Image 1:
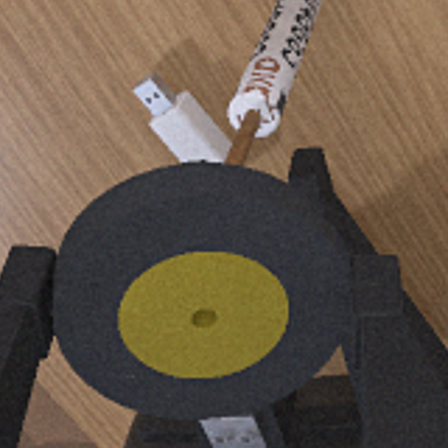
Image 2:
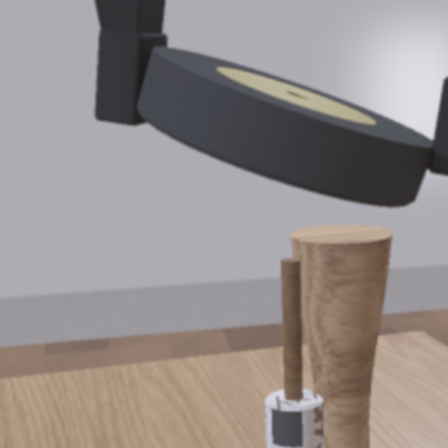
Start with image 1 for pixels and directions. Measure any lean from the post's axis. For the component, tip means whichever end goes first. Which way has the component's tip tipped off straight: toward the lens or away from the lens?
Away from the lens, by 8°.
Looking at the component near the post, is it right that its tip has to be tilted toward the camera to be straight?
Yes
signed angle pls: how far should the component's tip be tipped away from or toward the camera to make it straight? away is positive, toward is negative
-8°
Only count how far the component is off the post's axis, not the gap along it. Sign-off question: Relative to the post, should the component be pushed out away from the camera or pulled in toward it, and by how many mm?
In toward the camera, 5.7 mm
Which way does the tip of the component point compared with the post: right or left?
Left
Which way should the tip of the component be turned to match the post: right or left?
Right
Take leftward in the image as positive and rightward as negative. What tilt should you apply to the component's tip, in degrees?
-18°
